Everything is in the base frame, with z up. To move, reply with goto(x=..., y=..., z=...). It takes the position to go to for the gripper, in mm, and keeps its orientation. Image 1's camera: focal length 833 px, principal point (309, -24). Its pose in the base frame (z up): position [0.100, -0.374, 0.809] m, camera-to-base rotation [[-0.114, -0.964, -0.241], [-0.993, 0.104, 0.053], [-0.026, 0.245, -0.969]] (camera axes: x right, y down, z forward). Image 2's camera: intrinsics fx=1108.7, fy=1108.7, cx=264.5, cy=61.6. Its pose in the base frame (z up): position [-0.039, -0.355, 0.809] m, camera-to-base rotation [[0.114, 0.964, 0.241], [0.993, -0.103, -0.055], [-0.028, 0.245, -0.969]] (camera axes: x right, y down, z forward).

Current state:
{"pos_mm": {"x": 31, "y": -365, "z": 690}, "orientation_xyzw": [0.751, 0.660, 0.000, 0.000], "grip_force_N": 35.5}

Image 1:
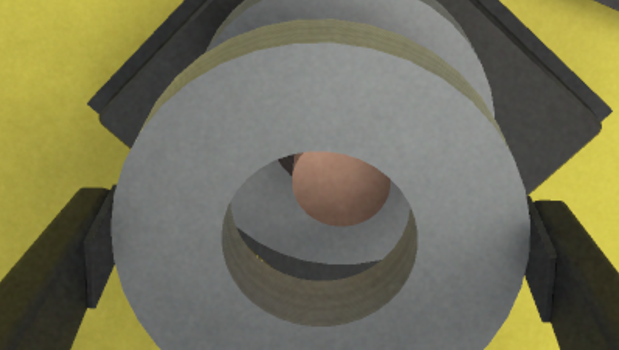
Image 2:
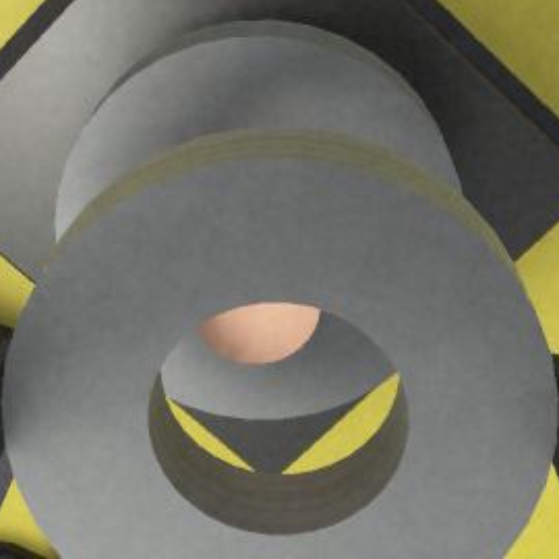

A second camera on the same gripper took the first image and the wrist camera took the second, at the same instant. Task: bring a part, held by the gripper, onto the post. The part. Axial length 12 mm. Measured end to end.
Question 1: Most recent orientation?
[0.751, 0.660, 0.000, 0.000]
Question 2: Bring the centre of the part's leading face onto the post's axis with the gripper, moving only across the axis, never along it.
goto(x=28, y=-368, z=690)
